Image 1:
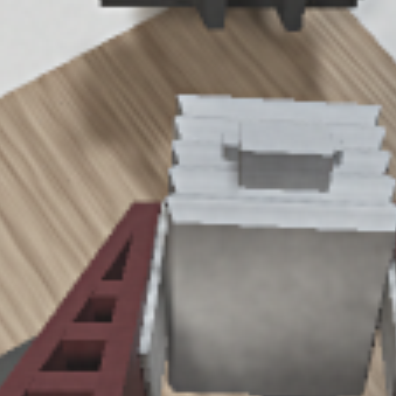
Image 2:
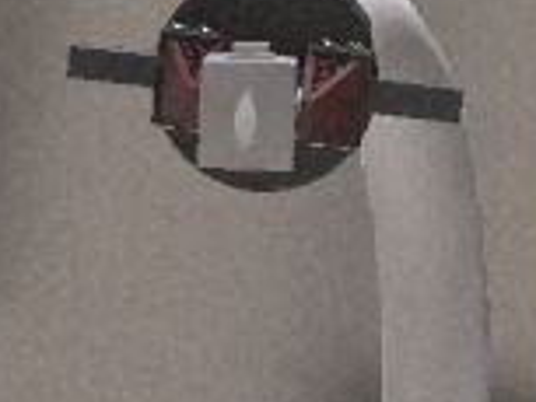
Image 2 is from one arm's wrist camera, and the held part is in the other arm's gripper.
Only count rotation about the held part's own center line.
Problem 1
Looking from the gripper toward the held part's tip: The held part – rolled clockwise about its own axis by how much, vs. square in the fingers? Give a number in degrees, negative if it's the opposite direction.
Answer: 4
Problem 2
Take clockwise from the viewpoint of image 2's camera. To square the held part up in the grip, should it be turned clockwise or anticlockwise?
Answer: clockwise
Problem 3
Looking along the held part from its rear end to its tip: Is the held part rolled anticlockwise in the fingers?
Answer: no
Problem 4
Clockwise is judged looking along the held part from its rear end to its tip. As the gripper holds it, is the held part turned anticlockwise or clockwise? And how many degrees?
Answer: clockwise, 4°
